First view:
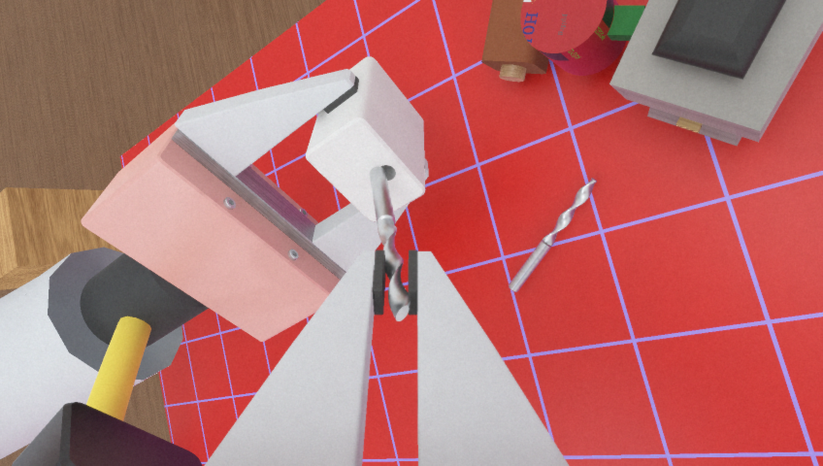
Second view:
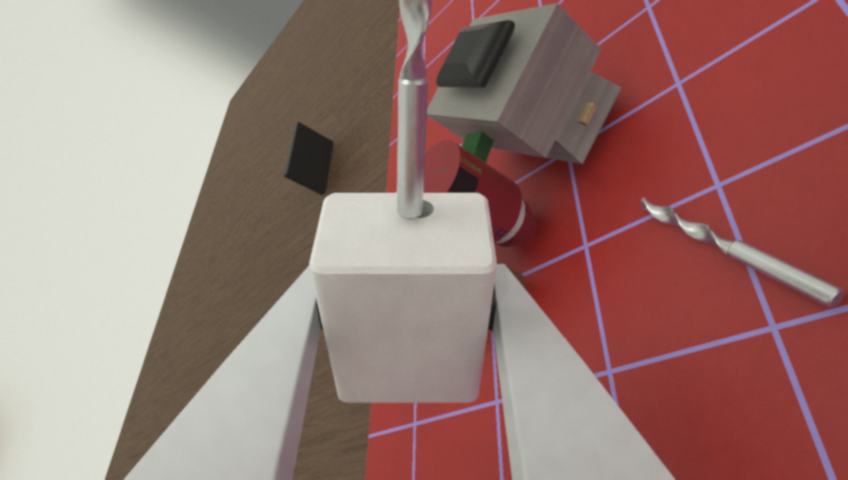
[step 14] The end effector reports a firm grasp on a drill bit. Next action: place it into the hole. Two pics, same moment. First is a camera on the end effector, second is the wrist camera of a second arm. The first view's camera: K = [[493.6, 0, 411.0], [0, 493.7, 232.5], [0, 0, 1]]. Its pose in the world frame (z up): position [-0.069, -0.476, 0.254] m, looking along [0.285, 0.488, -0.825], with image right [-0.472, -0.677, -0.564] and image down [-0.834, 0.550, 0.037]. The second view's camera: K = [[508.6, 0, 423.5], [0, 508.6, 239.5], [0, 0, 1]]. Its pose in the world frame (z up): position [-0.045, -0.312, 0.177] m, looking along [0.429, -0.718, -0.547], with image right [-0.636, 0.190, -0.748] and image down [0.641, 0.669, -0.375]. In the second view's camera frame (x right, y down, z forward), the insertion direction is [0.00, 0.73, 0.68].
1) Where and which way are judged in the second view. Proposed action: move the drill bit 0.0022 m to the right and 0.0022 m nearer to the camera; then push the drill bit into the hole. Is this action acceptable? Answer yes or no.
No. That move goes the wrong way. Swing the drill bit's back end 3 deg to the left and 9 deg nearer to the camera, pivoting on its leading end. Move the drill bit 0.0022 m to the right and 0.0022 m further from the camera. Then push it straight in.
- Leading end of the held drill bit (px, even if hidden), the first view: [377, 172]
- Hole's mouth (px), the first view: [386, 173]
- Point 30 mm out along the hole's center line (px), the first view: [382, 230]
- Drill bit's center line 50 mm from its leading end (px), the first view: [394, 269]
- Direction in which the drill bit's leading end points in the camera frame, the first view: [-0.14, -0.61, 0.78]
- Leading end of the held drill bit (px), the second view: [409, 213]
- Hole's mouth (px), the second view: [419, 208]
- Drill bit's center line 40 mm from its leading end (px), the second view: [415, 18]
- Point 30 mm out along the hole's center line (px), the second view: [418, 82]
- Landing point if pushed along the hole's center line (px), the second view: [409, 215]
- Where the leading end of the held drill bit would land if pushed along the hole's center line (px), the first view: [377, 172]
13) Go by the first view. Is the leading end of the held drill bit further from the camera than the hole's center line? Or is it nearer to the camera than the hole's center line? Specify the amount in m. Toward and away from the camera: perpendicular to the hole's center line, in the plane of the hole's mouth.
0.0000 m
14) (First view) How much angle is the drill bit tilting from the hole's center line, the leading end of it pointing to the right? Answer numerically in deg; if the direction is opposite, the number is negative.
-8
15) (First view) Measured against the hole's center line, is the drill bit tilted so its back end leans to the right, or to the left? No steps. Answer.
Right
